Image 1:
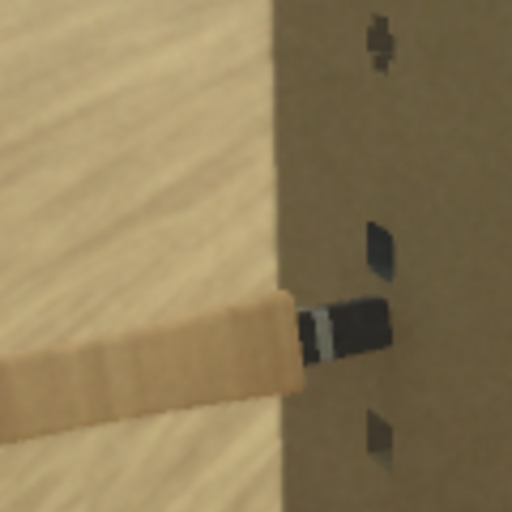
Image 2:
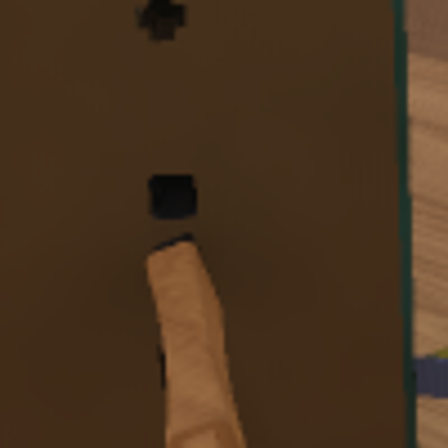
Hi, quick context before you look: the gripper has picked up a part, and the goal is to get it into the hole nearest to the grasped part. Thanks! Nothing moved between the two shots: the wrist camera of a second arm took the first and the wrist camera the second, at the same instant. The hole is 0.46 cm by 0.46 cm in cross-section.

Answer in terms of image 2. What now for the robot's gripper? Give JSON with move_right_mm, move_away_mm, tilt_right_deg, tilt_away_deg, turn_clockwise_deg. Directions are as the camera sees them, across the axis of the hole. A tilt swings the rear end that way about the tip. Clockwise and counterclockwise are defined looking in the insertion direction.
{"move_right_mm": -1.8, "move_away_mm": -6.0, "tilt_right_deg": -6, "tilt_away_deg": 5, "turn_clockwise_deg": 18}
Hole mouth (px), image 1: [380, 251]
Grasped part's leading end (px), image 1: [376, 322]
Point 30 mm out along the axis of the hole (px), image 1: [38, 317]
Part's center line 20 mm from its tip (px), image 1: [170, 364]
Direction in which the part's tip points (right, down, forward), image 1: [0.82, -0.16, 0.55]
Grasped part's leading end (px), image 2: [179, 258]
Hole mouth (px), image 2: [173, 196]
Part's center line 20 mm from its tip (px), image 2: [190, 324]
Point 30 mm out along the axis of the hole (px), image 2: [147, 315]
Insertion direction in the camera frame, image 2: [0.02, -0.32, 0.95]
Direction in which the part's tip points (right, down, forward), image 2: [-0.09, -0.25, 0.96]
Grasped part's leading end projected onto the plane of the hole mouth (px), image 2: [179, 256]
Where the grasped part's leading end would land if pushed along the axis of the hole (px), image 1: [381, 321]

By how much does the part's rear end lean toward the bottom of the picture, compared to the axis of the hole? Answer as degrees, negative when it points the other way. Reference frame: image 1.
-1

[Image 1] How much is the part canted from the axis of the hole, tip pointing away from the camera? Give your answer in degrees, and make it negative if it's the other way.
8

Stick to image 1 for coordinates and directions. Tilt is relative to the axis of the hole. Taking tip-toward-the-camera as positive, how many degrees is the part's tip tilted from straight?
-8 degrees
